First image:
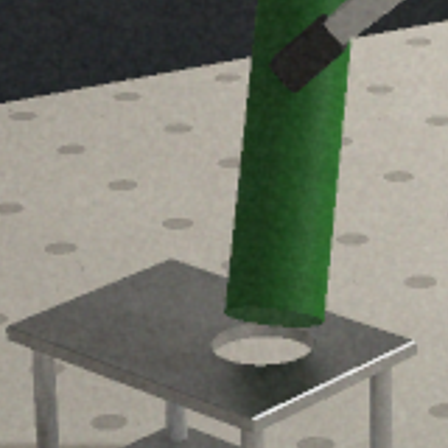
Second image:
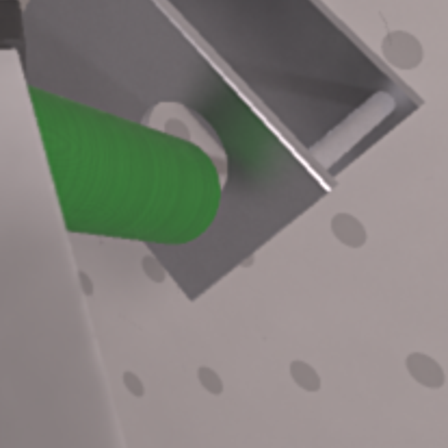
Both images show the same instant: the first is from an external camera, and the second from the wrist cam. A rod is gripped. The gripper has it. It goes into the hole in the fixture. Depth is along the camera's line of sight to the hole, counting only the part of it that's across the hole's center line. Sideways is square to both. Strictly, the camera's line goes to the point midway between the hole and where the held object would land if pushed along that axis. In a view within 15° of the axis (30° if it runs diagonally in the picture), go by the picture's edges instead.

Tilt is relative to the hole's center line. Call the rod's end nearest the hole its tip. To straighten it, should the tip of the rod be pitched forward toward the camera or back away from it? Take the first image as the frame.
The tip should be pitched back away from the camera.

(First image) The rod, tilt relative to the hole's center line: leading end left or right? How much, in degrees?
left, 7.1°

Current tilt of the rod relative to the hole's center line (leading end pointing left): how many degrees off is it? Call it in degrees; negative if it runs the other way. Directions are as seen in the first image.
7.1

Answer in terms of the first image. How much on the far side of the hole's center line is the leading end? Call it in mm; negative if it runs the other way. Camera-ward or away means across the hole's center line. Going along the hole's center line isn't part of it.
-4.6
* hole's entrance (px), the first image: (263, 343)
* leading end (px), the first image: (274, 317)
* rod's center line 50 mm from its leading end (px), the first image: (297, 89)
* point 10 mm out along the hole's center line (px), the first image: (262, 300)
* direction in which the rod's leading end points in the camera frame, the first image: [-0.10, 0.96, -0.25]
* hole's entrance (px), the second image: (181, 151)
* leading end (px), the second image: (171, 190)
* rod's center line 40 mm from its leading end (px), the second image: (66, 165)
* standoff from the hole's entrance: 7.9 mm
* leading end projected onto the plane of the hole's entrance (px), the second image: (193, 173)
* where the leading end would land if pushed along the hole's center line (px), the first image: (275, 351)
